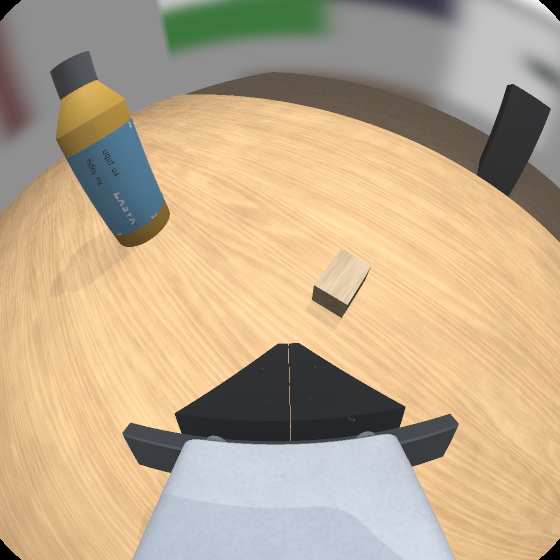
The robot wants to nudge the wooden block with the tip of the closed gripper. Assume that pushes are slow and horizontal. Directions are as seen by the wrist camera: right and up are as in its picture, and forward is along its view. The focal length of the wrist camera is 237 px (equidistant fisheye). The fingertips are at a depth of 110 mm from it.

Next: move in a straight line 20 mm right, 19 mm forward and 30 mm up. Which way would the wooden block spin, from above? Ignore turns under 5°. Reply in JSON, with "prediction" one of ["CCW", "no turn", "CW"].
{"prediction": "CW"}
